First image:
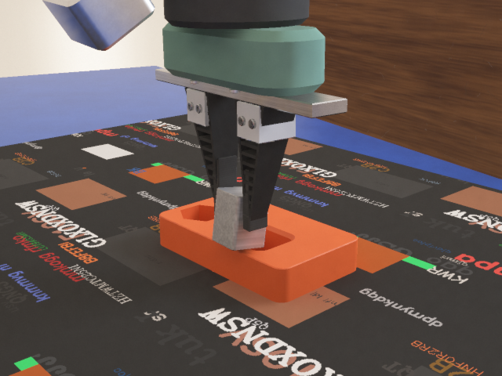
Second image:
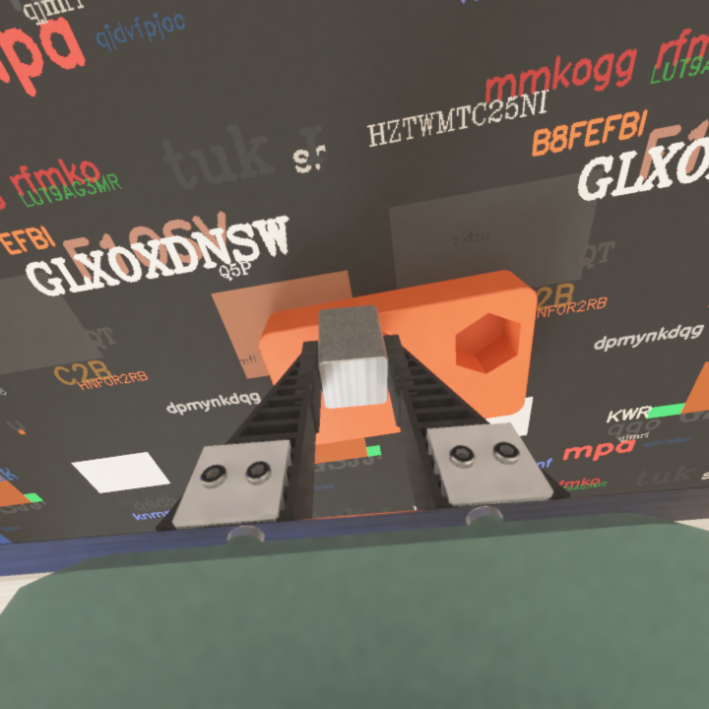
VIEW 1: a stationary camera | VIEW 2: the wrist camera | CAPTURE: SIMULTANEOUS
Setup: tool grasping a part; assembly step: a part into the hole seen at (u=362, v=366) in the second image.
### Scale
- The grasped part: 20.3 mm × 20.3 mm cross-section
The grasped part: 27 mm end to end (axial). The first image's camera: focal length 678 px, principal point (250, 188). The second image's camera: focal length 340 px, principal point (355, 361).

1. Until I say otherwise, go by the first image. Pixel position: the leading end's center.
(237, 243)
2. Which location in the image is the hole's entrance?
(260, 236)
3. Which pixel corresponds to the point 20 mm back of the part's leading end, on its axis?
(241, 205)
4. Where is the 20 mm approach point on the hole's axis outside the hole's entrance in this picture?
(260, 201)
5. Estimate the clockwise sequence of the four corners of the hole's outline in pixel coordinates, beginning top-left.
(225, 236), (261, 224), (295, 237), (259, 250)
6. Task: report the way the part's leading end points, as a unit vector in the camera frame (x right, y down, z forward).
[-0.10, 0.97, 0.20]
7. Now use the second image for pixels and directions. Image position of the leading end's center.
(349, 330)
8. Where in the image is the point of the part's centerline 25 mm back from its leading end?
(354, 379)
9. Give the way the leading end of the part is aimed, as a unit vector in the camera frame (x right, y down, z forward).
[-0.08, -0.67, 0.74]
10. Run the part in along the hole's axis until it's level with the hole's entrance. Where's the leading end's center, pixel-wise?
(349, 327)
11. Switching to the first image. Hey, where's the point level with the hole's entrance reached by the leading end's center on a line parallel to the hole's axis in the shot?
(237, 246)
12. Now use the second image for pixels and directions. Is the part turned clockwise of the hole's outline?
Yes.
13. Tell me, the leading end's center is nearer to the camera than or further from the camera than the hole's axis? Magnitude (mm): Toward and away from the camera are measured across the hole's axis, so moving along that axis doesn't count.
nearer, 17 mm
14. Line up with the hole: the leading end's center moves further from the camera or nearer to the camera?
further
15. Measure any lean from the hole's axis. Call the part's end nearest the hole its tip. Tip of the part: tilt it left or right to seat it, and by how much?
Right by 2°
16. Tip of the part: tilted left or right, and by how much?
Left by 2°
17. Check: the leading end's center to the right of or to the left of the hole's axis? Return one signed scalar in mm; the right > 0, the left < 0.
-4
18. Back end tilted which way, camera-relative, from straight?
Away from the camera.
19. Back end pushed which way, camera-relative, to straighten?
Toward the camera.
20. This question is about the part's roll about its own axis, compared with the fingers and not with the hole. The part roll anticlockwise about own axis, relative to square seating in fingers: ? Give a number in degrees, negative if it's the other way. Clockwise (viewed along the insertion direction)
0
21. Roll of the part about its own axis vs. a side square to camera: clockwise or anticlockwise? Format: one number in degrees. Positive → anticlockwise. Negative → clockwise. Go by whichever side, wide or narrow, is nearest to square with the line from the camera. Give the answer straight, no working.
-1
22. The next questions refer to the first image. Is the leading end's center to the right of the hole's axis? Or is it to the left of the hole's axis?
left
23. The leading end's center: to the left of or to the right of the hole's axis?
left
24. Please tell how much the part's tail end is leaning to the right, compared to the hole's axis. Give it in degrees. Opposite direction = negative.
+6
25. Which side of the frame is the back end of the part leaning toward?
Right
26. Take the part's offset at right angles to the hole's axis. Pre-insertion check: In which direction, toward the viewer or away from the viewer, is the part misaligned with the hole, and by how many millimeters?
Toward the viewer, 13 mm
